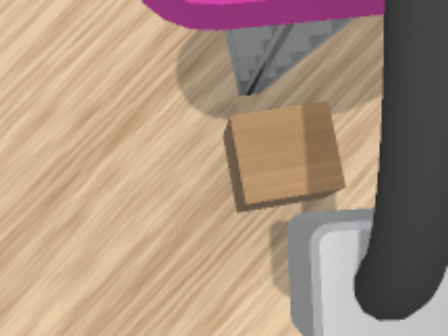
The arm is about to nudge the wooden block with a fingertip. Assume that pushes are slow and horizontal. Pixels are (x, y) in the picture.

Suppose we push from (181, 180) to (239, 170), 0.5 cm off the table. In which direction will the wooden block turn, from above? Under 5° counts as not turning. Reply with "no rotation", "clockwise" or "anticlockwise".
no rotation
